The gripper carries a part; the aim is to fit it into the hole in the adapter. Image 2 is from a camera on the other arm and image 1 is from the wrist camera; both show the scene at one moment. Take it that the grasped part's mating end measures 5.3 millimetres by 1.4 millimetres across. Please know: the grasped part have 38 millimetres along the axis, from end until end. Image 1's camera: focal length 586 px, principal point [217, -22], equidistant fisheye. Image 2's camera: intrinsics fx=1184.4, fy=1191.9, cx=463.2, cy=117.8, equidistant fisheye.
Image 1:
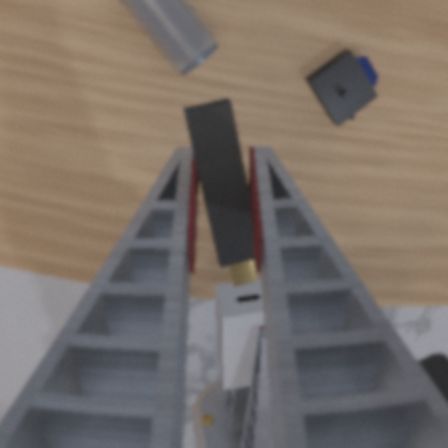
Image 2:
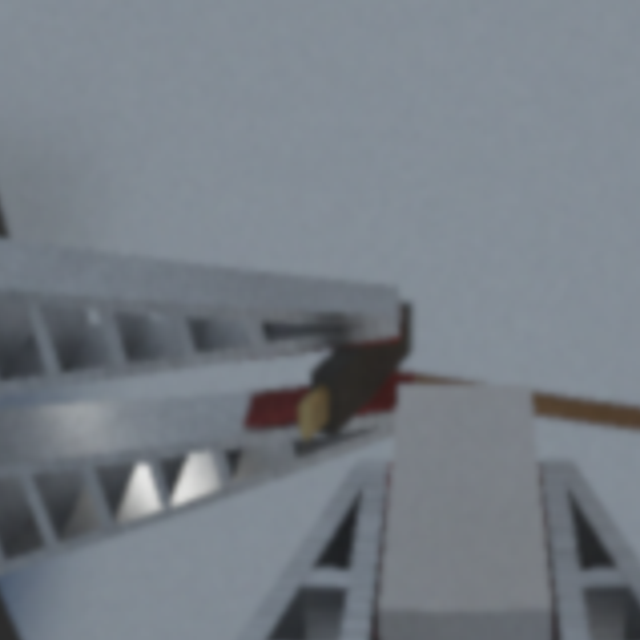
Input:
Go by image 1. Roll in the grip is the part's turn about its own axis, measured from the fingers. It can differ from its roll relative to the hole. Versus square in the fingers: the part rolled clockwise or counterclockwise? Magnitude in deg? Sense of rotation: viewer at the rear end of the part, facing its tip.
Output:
counterclockwise, 9°
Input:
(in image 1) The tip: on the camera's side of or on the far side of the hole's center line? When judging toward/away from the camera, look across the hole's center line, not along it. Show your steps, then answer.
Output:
Image 1: tip at [245, 282], hole at [248, 298]
Image 2: tip at [305, 421], hole at [460, 521]
Let g be the gap along the axis, d the offset away from image 1's camera, and s the offset to the right in image 1
s ≈ -0.7 mm
In image 1 it looks 3.2 mm out along the axis: 0.66 g + 0.75 d = 3.2
In image 2 it looks -19.5 mm across the axis (right is positive): 0.98 d - 0.22 s = -19.5
Solving: g = 27.6 mm, d = -20.1 mm
Final answer: camera's side
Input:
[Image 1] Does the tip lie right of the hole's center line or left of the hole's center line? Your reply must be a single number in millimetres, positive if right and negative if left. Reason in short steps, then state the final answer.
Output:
Tip at [245, 282], hole at [248, 298]
Gap along the axis ≈ 27.5 mm
Pushed straight in, it lands at [244, 360]
Its miss has a component of 3.0 px left
Scale that way ≈ 4.17 px/mm
Offset = 3.0 / 4.17 = 0.7 mm
Final answer: -0.7
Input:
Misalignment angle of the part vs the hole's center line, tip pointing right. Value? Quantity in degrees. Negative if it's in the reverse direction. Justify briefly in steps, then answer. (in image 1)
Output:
Tip at [245, 282]
30 mm back along its center line: [215, 147]
If it were straight, that would be at [246, 163]
The difference has a component of 32.4 px left
At about 5.66 px/mm, that's 32.4 / 5.66 = 5.7 mm
Its rear end leans asin(5.7 / 30) = 11° that way, so its tip points right
Final answer: 11
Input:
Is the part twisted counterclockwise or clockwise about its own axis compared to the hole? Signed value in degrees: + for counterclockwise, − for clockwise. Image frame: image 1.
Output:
1
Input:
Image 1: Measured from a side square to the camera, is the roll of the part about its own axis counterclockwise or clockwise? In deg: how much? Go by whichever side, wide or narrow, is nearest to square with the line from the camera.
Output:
Can't tell exactly from this view: somewhere between 4° clockwise and 28° counterclockwise. A closer look or another angle would help.
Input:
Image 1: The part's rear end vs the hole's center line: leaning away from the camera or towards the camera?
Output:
away
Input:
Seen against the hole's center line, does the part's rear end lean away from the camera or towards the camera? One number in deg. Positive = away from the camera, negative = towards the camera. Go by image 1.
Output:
13
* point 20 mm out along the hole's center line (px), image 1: [249, 242]
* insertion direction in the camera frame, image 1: [0.02, 0.95, 0.30]
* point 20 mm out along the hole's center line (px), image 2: [460, 420]
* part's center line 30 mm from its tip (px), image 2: [383, 344]
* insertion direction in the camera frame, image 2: [0.00, 0.29, -0.96]
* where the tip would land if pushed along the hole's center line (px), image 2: [275, 555]
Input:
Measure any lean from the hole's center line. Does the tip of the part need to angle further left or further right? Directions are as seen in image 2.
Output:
Further right
